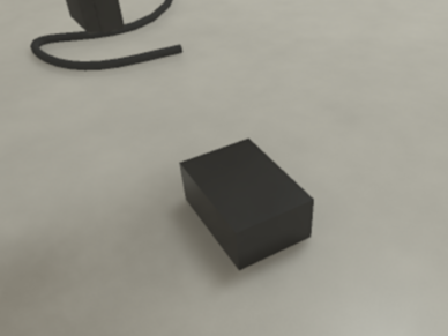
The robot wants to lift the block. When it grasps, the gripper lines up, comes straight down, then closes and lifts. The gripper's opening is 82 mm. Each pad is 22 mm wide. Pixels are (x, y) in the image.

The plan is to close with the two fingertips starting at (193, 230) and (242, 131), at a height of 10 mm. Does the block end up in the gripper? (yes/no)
no
